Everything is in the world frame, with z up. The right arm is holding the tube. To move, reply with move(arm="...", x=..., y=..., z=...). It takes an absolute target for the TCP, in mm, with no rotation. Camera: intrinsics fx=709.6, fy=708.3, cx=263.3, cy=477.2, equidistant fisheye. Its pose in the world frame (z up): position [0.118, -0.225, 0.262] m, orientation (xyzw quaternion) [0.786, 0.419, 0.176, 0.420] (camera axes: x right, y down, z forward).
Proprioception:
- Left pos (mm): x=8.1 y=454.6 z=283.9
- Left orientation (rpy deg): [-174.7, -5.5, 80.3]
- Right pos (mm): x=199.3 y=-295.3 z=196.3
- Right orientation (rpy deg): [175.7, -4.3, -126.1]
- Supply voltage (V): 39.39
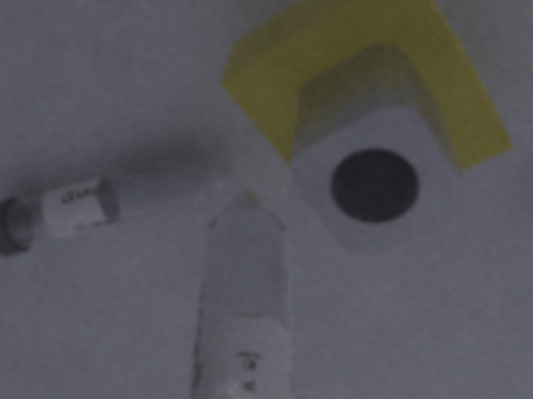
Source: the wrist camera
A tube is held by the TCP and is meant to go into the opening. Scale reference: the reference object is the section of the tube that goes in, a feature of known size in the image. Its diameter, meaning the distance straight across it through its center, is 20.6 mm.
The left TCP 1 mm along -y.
move(arm="left", x=8.1, y=453.6, z=283.9)
